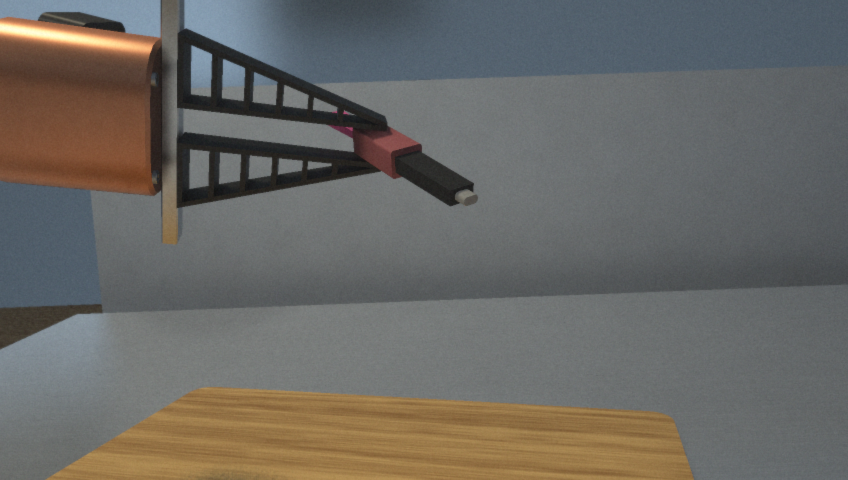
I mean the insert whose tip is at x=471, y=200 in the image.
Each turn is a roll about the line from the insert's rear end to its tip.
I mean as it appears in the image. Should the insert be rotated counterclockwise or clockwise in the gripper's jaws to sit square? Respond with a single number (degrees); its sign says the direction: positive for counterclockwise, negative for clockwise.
-13

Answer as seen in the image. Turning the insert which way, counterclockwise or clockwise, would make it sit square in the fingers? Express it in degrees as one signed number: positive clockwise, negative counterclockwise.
13

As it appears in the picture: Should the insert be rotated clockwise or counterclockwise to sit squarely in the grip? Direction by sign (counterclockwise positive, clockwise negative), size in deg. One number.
-13
